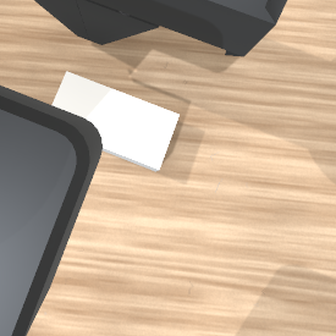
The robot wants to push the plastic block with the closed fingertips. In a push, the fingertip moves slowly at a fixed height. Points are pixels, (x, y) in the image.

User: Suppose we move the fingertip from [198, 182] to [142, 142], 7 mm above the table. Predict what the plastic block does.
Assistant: It slides along with almost no turn.
